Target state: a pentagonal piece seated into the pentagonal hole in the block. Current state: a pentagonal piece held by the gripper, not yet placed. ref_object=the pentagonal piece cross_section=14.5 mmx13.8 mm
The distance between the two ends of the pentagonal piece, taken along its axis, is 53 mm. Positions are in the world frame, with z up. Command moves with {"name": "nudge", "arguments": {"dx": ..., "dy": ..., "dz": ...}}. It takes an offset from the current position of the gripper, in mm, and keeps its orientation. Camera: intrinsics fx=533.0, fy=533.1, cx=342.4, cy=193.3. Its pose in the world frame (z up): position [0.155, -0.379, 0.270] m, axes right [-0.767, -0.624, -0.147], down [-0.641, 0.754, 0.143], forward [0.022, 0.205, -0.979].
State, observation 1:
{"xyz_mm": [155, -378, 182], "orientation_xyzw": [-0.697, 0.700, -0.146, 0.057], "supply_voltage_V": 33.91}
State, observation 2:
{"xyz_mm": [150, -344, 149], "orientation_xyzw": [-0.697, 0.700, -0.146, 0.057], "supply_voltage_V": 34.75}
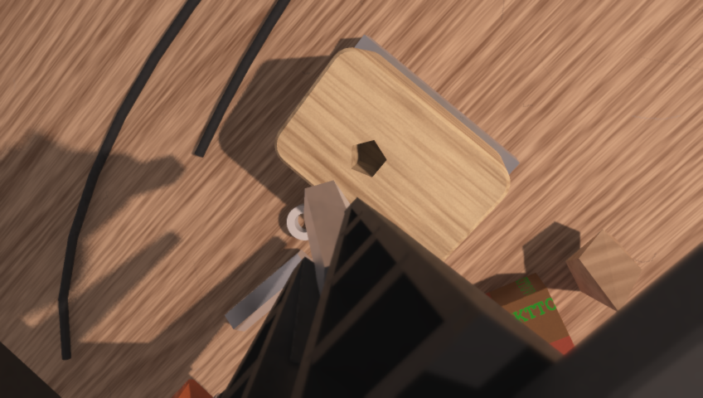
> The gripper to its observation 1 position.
{"name": "nudge", "arguments": {"dx": 5, "dy": -34, "dz": 33}}
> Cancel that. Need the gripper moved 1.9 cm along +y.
{"name": "nudge", "arguments": {"dx": 0, "dy": 19, "dz": 0}}
